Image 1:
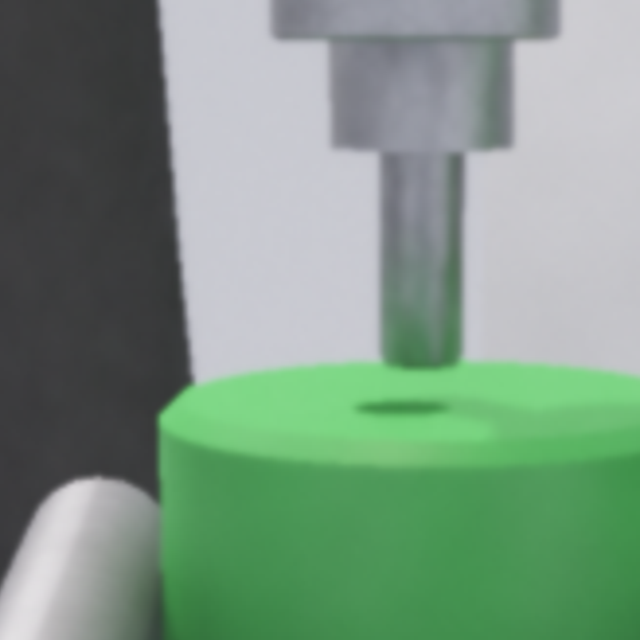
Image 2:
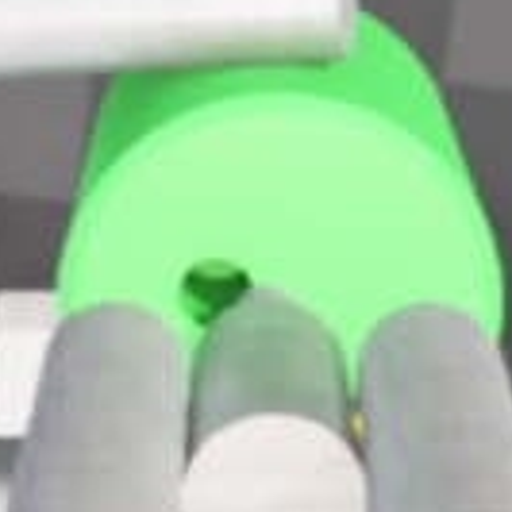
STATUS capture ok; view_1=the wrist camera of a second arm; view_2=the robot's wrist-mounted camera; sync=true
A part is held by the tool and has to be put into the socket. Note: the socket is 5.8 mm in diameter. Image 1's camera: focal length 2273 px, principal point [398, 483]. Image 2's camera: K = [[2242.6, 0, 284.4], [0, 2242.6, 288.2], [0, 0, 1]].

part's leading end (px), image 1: [421, 365]
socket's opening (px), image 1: [401, 408]
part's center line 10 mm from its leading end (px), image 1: [421, 199]
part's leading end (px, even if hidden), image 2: [267, 313]
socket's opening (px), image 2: [216, 293]
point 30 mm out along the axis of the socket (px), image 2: [211, 444]
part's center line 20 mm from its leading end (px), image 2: [270, 411]
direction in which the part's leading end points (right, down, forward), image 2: [-0.02, -0.31, 0.95]
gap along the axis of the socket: 0.0020 m
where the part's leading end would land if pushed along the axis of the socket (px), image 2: [266, 304]
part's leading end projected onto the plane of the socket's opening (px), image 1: [421, 398]
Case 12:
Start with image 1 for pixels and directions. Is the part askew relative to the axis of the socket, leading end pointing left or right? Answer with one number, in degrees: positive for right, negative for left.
0
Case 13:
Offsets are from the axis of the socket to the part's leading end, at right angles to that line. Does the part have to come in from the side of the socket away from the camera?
Yes
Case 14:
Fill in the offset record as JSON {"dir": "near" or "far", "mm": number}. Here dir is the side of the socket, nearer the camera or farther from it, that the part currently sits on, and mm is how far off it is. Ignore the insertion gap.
{"dir": "far", "mm": 3.7}
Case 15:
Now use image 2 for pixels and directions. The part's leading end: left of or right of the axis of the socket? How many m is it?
0.0038 m right
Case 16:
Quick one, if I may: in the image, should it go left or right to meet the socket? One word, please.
left
